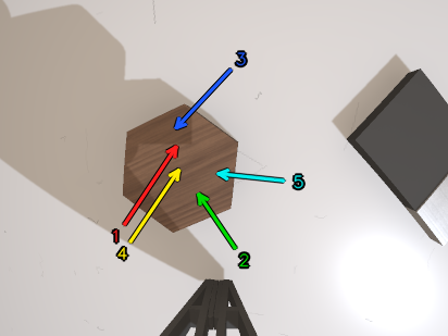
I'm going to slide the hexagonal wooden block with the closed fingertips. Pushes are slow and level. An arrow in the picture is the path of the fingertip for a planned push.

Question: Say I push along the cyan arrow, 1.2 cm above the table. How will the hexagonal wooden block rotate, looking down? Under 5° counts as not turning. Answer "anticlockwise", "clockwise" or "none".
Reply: none

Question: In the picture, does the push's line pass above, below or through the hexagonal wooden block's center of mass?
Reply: Through it

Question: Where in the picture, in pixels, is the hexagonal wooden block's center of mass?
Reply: [181, 167]

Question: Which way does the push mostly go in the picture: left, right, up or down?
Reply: left
